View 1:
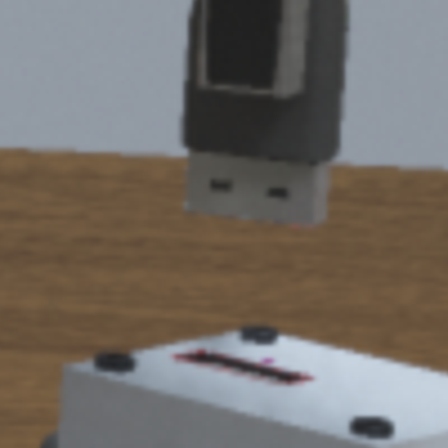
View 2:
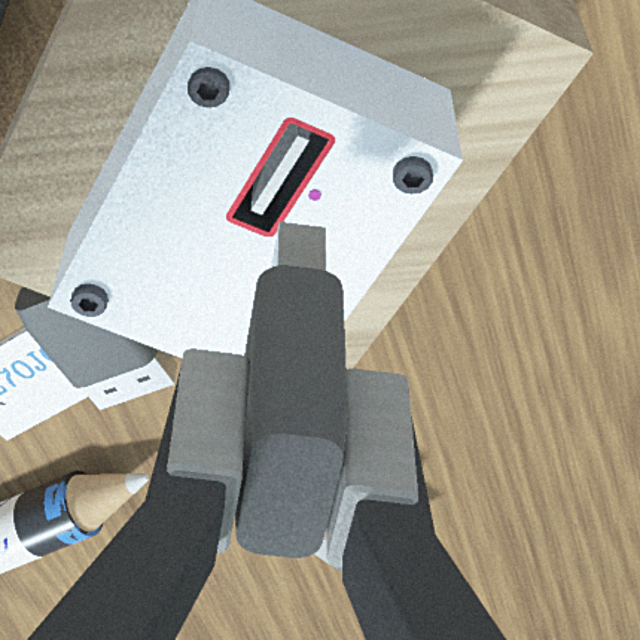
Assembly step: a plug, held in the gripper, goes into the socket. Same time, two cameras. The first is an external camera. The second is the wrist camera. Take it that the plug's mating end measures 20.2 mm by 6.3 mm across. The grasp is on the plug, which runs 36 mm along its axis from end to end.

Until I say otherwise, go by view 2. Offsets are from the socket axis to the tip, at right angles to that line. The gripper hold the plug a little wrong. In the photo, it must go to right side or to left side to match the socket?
Left side

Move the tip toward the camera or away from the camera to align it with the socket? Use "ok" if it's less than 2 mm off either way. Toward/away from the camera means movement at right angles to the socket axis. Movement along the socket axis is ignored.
ok

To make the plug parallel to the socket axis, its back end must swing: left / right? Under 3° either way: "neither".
neither

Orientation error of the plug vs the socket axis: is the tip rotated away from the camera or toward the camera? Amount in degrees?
0°

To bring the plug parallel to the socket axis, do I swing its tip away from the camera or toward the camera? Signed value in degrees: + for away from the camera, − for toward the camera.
0

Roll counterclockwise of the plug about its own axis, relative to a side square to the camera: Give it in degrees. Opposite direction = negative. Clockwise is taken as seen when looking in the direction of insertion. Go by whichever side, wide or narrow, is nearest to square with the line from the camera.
-7

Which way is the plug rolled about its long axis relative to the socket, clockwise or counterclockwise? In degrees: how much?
counterclockwise, 19°

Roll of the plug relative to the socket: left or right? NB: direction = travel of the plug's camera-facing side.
left
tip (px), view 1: [254, 216]
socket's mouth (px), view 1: [242, 367]
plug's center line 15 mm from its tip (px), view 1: [261, 117]
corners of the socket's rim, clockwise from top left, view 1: [175, 357], [203, 351], [310, 377], [282, 383]
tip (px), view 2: [291, 279]
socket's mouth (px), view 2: [279, 179]
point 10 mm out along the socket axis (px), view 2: [277, 221]
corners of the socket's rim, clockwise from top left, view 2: [290, 122], [329, 139], [269, 233], [231, 217]
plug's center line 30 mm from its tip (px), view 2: [288, 458]
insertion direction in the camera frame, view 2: [0.05, -0.53, 0.85]
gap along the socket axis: 22.6 mm
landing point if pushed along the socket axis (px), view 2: [294, 179]
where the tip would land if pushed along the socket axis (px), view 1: [244, 364]
